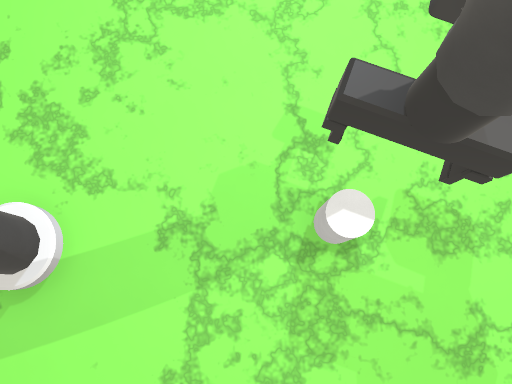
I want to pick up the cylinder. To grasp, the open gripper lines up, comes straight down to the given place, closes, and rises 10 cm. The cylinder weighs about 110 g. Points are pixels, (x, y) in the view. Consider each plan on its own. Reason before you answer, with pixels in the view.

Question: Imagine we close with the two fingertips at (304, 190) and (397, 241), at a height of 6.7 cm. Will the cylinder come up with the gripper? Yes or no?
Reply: Way in: clear.
The fingers overlap it by 0.5 cm from their tips.
Width at the pads: 4.5 cm
Once gripped, the pads press on it head-on.
Weight: about 110 g
Center of mass: (341, 218), 0.1 cm horizontally from the middle of where it's gripped
The pads can hold that.
Answer: Yes

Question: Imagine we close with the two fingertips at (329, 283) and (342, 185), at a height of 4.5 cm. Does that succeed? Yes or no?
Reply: Way in: clear.
The fingers overlap it by 2.7 cm from their tips.
Width at the pads: 4.4 cm
Once gripped, the pads press on it head-on.
Weight: about 110 g
Center of mass: (341, 218), 0.6 cm horizontally from the middle of where it's gripped
The pads can hold that.
Answer: Yes

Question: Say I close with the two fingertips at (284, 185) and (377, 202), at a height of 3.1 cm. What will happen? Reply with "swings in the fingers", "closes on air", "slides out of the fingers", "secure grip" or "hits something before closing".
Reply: Way in: clear.
The fingers overlap it by 4.2 cm from their tips.
They meet a corner or a slope.
That's too steep for friction to hold.
Answer: slides out of the fingers

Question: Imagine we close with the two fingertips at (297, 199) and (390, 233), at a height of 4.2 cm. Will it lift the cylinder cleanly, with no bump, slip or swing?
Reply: Way in: clear.
The fingers overlap it by 3.0 cm from their tips.
Width at the pads: 4.5 cm
Once gripped, the pads press on it head-on.
Weight: about 110 g
Center of mass: (341, 218), 0.1 cm horizontally from the middle of where it's gripped
The pads can hold that.
Answer: Yes.

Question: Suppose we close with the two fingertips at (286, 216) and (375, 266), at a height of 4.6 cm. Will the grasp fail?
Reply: Way in: clear.
The fingers overlap it by 2.6 cm from their tips.
They meet a corner or a slope.
That's too steep for friction to hold.
Answer: Yes.

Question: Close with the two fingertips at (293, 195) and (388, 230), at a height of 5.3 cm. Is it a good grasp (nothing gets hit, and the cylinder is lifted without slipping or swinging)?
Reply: Way in: clear.
The fingers overlap it by 1.9 cm from their tips.
Width at the pads: 4.5 cm
Once gripped, the pads press on it head-on.
Weight: about 110 g
Center of mass: (341, 218), 0.1 cm horizontally from the middle of where it's gripped
The pads can hold that.
Answer: Yes
